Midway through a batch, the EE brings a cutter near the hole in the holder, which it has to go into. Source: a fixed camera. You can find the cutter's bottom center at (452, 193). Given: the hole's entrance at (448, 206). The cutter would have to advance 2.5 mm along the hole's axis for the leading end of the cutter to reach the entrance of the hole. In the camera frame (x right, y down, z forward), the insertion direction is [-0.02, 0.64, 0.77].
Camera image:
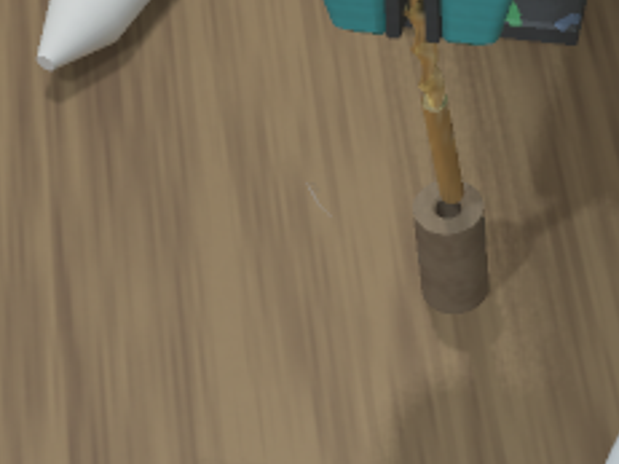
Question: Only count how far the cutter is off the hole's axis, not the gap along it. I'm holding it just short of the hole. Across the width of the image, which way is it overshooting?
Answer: To the right.
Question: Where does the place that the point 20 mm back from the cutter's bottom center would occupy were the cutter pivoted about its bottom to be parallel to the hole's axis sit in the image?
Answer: (443, 90)
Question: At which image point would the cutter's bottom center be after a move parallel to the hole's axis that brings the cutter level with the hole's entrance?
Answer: (453, 206)
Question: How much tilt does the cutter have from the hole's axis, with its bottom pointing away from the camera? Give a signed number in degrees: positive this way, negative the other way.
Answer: 11
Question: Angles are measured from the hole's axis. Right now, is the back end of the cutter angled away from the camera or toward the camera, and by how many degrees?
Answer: Toward the camera, 11 degrees
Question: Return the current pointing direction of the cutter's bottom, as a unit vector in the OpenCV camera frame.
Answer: [0.00, 0.48, 0.88]
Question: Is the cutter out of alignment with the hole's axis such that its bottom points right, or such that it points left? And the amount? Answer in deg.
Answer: 3° right
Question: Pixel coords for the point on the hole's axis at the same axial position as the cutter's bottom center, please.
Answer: (446, 194)
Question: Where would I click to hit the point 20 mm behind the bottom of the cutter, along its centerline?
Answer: (437, 116)
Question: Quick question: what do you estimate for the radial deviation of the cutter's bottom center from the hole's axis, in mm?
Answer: 0.7
